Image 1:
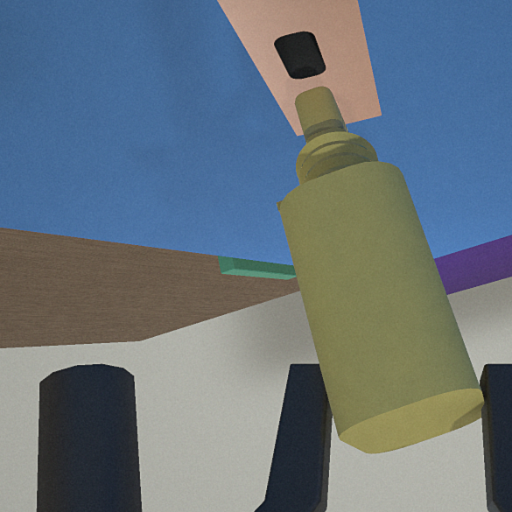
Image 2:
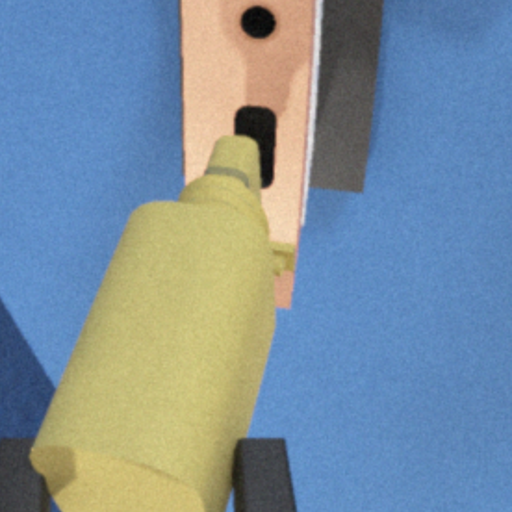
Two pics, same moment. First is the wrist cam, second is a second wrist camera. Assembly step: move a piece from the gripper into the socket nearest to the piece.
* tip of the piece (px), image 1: [321, 115]
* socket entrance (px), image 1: [301, 56]
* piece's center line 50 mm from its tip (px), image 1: [390, 332]
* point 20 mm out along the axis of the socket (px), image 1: [321, 145]
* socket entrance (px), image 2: [254, 148]
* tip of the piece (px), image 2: [239, 171]
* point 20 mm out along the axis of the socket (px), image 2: [241, 200]
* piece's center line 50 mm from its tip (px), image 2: [162, 406]
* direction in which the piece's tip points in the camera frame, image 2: [0.30, -0.80, 0.53]
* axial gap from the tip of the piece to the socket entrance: 13 mm
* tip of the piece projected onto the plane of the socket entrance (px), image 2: [248, 140]
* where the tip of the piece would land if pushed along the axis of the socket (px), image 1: [309, 59]
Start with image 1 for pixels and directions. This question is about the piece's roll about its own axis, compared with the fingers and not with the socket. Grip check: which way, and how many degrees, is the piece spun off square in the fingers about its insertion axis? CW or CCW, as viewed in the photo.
CCW 9°
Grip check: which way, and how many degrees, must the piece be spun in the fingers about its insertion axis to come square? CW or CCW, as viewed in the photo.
CW 9°
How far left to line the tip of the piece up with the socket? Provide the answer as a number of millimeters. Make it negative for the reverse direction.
1
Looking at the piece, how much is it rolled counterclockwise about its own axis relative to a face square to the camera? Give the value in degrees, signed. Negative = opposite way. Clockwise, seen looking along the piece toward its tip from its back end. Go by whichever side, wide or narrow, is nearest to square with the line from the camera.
5
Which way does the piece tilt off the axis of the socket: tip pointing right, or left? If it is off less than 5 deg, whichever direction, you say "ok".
ok
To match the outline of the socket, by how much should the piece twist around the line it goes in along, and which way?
Clockwise, 3°.
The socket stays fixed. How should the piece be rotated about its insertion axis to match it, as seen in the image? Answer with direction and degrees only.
clockwise 3 degrees
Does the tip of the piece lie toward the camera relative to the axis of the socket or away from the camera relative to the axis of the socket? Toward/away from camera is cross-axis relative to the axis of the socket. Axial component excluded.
away
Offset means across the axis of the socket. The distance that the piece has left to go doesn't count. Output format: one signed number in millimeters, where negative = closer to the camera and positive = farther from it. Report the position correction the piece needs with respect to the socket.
-2
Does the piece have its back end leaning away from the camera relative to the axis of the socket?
no
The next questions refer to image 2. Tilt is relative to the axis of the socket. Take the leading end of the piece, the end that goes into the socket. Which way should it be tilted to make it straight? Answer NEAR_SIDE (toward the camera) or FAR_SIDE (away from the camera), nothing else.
FAR_SIDE
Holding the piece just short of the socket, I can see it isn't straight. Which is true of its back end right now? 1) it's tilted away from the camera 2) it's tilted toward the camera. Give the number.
1
